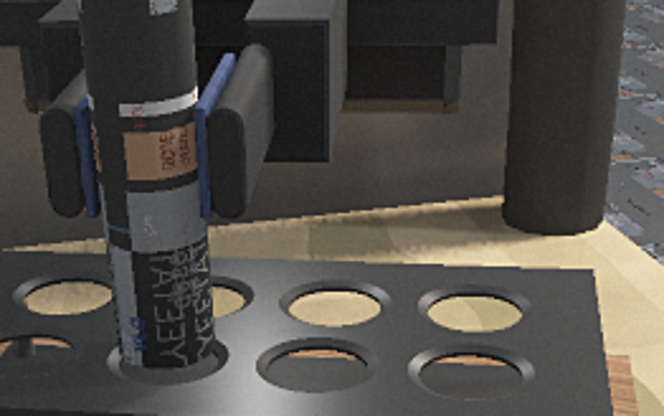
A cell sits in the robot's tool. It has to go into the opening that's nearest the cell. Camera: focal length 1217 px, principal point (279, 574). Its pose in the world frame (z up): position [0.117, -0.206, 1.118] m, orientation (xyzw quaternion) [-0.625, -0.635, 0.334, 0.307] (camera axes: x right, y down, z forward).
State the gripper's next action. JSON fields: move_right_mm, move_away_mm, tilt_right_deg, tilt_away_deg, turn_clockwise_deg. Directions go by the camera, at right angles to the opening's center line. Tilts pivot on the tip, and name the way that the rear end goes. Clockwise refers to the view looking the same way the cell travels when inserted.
{"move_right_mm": 0.0, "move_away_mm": 0.0, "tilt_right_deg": 0, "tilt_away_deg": 0, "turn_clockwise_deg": 0}
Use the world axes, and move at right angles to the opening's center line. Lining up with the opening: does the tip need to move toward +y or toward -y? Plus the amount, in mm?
0 mm
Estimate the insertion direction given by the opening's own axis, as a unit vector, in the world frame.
[0.00, 0.00, -1.00]
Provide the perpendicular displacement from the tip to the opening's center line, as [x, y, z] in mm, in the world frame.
[0.0, 0.0, 0.0]
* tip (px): (167, 348)
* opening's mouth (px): (168, 357)
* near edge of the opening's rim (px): (170, 380)
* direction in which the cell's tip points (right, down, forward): [0.03, 0.80, 0.59]
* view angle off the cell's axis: 64 deg
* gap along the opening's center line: 2 mm
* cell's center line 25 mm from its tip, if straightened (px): (156, 219)
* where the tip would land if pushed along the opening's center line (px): (168, 357)
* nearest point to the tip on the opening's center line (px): (167, 348)
